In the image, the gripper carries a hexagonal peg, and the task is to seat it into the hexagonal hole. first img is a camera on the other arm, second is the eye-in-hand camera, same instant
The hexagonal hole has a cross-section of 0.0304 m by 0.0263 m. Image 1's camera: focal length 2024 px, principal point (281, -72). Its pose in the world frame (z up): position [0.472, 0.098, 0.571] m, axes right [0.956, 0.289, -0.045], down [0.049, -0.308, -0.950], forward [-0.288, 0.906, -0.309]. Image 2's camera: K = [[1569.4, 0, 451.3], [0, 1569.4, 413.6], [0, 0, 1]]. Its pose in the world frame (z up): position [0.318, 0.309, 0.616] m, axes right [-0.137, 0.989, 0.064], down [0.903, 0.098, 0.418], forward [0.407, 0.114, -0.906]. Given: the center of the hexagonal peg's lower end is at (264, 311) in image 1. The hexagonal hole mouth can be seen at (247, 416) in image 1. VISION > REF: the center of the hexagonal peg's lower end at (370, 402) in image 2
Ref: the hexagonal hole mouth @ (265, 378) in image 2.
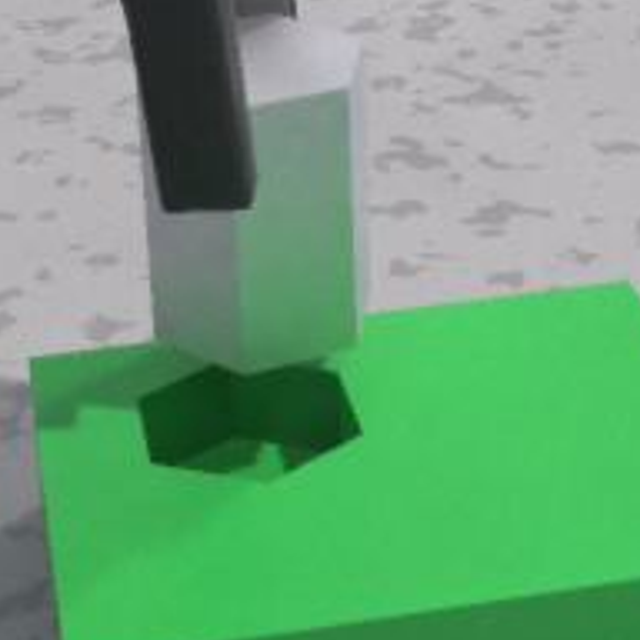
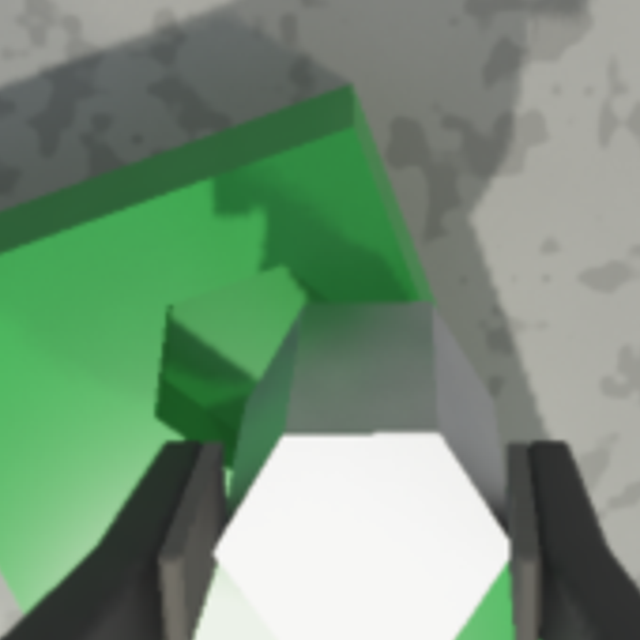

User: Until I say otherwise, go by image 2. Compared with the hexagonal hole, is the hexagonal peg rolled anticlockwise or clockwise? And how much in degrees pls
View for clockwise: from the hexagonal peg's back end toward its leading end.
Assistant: 19.3 deg clockwise

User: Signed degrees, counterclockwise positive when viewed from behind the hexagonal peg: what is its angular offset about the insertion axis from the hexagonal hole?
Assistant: -19.3

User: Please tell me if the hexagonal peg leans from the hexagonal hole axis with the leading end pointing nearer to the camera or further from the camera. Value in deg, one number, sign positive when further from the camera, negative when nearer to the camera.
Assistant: -0.6

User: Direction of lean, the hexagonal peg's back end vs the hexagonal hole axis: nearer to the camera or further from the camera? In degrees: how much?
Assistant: 0.6 deg further
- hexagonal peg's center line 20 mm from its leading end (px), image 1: (257, 173)
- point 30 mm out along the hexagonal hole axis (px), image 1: (235, 198)
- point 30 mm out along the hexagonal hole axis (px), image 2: (253, 488)
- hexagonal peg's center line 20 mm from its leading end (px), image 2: (367, 479)
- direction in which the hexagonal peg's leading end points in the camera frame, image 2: [-0.03, -0.43, 0.90]
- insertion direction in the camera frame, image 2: [-0.06, -0.42, 0.91]
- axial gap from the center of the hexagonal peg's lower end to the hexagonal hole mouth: 7.6 mm
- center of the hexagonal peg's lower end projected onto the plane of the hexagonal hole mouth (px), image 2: (369, 378)
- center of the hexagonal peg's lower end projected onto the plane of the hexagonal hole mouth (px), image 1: (267, 363)
